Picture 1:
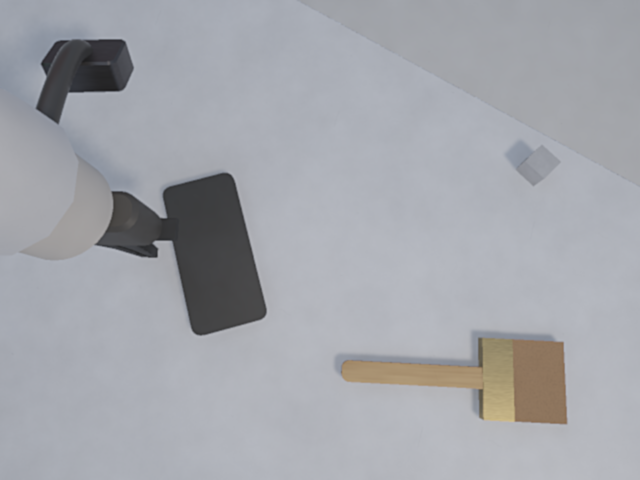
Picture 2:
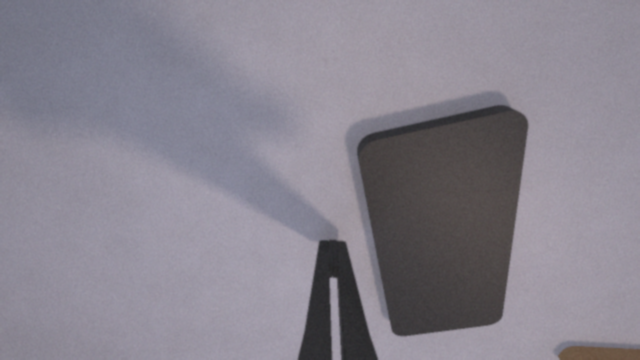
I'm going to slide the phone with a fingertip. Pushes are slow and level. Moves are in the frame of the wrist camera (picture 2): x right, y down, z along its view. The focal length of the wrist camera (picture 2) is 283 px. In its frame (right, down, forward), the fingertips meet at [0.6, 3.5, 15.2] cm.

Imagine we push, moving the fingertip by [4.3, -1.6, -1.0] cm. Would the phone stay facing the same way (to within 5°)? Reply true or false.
false

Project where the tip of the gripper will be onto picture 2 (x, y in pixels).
[417, 218]

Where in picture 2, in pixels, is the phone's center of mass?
[440, 247]
